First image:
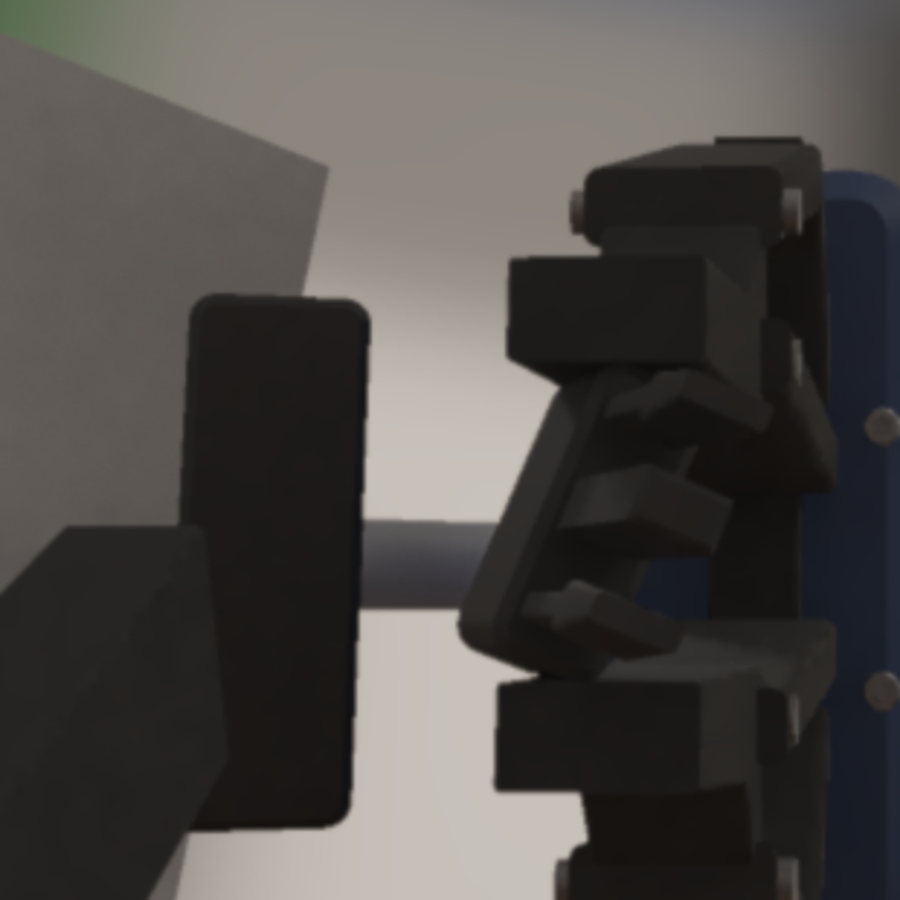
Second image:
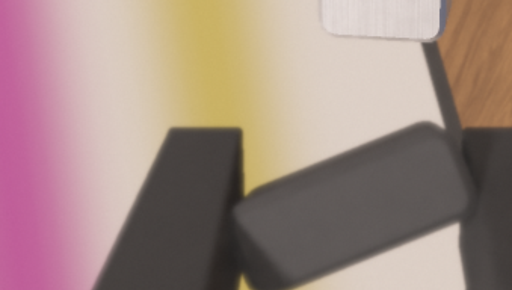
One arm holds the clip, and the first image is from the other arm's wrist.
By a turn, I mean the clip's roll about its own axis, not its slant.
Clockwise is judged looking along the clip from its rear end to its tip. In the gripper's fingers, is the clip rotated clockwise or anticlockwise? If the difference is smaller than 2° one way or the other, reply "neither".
Anticlockwise
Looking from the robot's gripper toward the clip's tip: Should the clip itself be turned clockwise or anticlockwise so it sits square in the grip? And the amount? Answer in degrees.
Clockwise, 22°
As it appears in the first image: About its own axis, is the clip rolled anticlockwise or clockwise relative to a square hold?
Clockwise
